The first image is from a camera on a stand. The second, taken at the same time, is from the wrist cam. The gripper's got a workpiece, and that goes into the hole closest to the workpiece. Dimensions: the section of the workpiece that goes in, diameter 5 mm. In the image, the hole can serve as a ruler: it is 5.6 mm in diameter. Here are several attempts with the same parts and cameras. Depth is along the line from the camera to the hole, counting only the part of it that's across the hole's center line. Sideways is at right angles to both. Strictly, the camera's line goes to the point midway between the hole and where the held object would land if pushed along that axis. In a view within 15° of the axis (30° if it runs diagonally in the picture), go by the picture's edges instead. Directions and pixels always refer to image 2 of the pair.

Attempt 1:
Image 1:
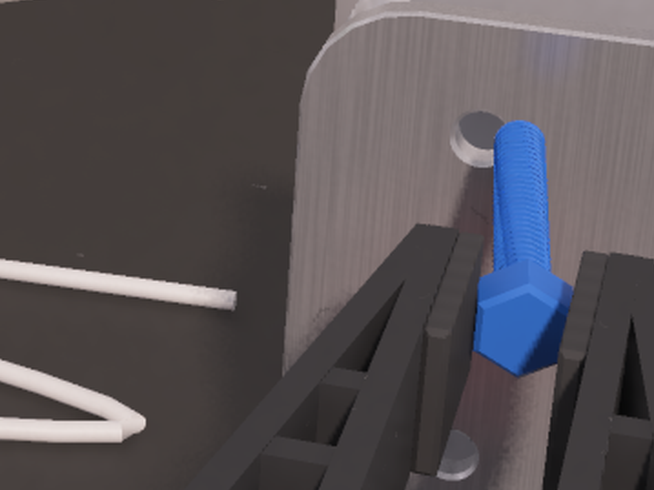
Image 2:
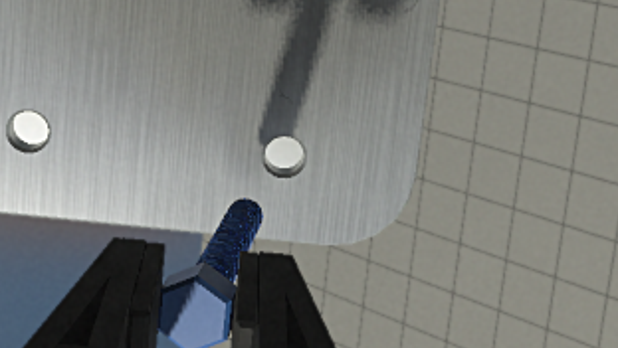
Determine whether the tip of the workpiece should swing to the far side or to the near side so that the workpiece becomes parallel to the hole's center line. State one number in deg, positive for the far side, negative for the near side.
-2
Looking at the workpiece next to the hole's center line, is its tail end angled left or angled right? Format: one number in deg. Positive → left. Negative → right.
8
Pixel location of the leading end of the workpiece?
[245, 214]
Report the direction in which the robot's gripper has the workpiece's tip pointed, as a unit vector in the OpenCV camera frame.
[0.17, -0.17, 0.97]
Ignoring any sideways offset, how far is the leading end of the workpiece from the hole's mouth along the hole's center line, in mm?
11.7 mm

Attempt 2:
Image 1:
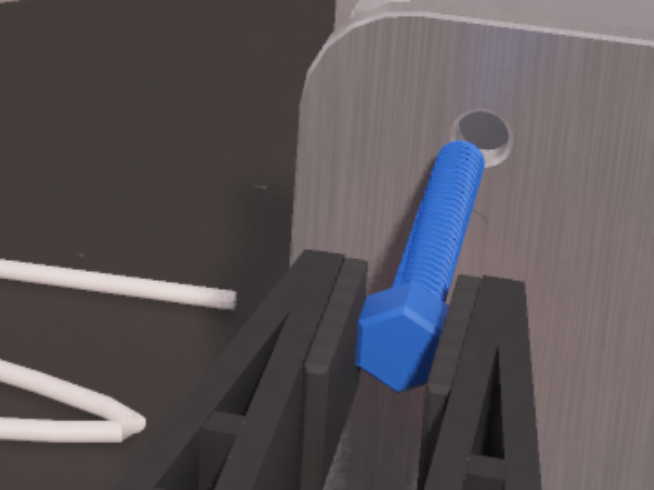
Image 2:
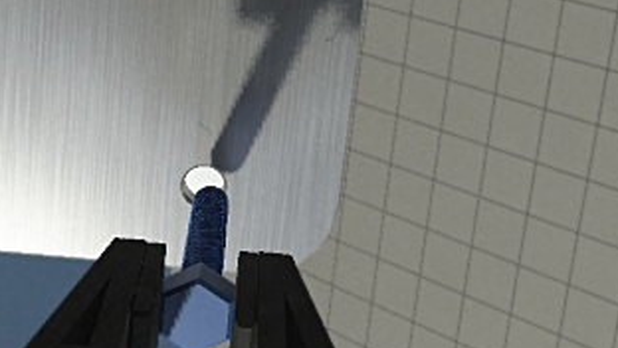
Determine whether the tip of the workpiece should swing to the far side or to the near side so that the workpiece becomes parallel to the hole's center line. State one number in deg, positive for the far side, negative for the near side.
-3
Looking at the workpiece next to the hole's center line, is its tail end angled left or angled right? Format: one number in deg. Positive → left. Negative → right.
1
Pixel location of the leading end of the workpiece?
[210, 201]
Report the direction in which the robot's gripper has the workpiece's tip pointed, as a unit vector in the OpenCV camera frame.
[0.04, -0.22, 0.97]
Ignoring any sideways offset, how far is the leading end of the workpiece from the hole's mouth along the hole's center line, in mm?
5.9 mm

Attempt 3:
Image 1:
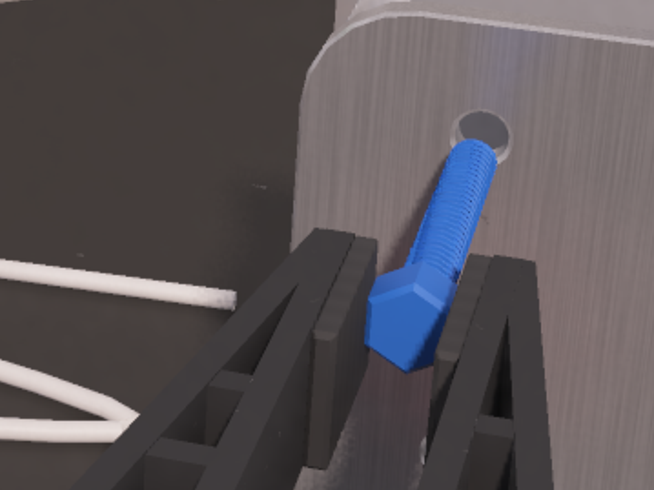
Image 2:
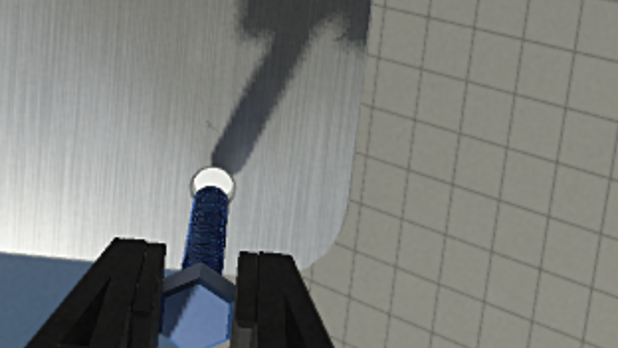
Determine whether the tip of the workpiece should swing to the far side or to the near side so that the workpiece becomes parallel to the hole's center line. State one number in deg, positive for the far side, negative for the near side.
0
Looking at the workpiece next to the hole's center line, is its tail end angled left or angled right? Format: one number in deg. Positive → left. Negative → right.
0
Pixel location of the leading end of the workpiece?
[210, 201]
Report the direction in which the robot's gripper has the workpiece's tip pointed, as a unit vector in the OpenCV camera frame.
[0.04, -0.22, 0.97]
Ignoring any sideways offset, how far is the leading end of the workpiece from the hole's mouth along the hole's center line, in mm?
5.8 mm

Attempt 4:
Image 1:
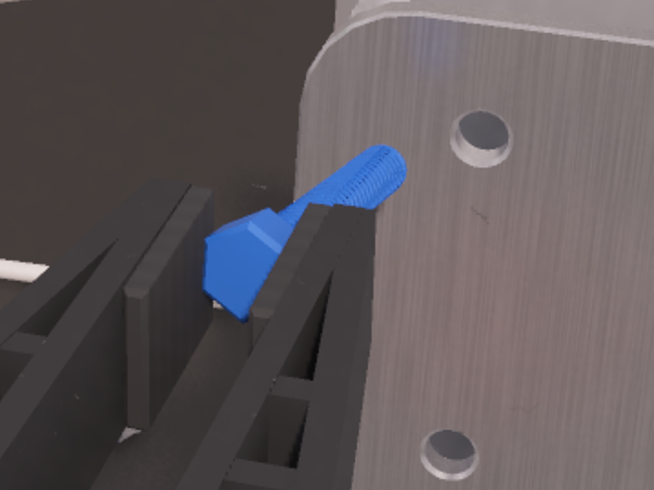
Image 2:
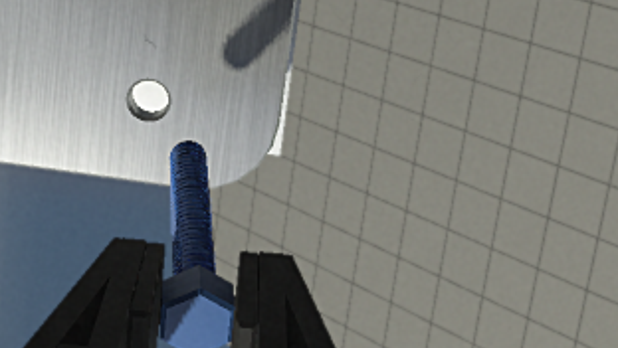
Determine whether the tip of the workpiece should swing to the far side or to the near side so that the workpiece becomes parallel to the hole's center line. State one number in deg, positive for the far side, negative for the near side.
6
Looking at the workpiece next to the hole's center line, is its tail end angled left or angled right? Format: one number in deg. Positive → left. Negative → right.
-10
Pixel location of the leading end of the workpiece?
[188, 155]
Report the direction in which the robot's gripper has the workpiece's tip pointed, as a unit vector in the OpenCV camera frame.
[-0.05, -0.41, 0.91]
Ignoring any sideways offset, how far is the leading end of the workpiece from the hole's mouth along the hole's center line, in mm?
15.2 mm
